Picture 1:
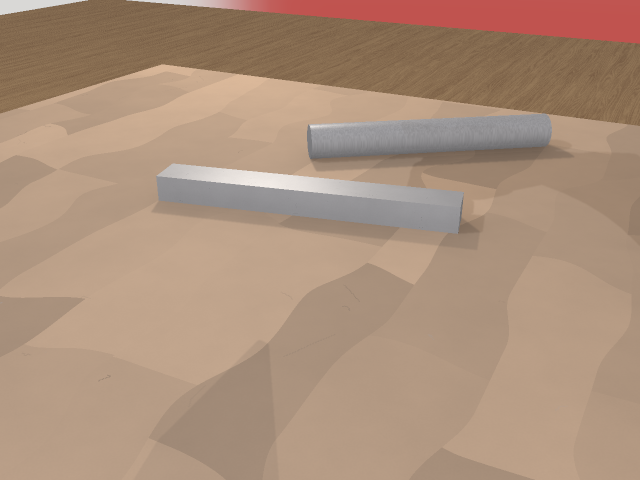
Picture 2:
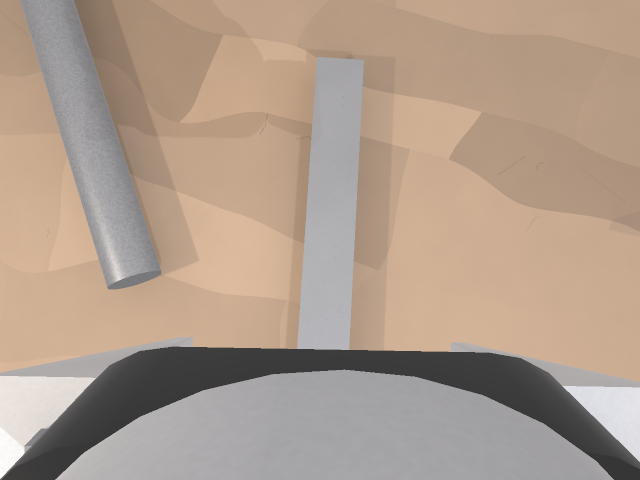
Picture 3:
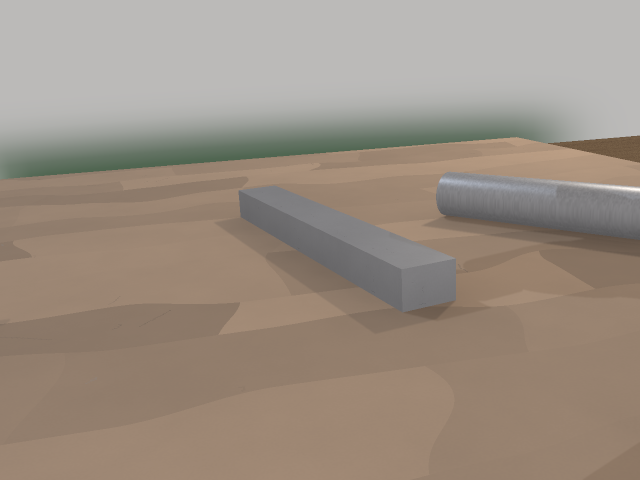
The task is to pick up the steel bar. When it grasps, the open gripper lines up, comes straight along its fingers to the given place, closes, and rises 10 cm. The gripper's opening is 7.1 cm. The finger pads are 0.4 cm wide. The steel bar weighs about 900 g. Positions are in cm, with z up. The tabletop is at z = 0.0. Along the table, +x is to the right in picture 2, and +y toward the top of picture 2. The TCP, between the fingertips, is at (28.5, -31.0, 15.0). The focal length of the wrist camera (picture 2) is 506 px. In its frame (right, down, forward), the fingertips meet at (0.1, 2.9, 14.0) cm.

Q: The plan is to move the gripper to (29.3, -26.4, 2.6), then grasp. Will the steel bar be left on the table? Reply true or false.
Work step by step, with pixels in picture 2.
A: Open fingertips: (264, 247) and (397, 249)
Their height above the table: 2.6 cm
Way in: clear.
Between the pads: nothing. They close 0.6 cm short of it.
Answer: true

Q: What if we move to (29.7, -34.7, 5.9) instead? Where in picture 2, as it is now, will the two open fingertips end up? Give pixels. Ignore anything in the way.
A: (263, 422) and (423, 424)

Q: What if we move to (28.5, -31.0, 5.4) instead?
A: (241, 335) and (394, 338)
